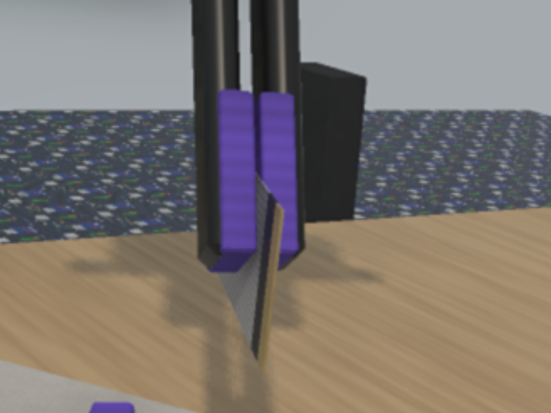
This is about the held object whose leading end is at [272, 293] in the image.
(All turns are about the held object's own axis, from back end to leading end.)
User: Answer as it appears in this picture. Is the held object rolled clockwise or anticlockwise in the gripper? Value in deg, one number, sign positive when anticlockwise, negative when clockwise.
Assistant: -3.0
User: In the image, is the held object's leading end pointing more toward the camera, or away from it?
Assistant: Toward
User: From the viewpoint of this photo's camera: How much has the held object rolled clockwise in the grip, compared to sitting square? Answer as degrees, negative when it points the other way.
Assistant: 3.0
